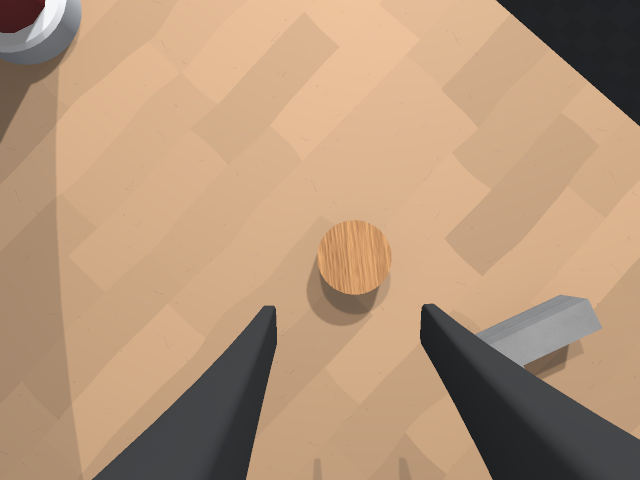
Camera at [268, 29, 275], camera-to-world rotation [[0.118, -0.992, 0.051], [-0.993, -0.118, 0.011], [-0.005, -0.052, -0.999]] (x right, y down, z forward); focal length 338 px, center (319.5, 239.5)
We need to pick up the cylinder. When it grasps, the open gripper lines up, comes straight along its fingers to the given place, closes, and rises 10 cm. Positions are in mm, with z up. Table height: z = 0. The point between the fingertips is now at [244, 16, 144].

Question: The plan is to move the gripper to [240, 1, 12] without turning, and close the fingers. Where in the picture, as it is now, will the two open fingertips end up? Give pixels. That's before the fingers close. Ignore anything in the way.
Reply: [318, 298] and [389, 297]

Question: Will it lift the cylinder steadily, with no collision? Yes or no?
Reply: No

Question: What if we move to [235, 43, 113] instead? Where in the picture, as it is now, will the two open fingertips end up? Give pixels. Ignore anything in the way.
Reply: [227, 323] and [342, 321]

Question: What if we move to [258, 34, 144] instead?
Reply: [236, 283] and [379, 281]

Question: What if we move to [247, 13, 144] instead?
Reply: [286, 318] and [430, 316]

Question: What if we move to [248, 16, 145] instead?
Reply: [277, 315] and [422, 314]

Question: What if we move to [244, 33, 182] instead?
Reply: [195, 344] and [398, 342]

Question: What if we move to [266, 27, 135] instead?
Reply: [259, 264] and [392, 262]

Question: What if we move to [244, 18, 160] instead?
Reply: [263, 332] and [428, 331]
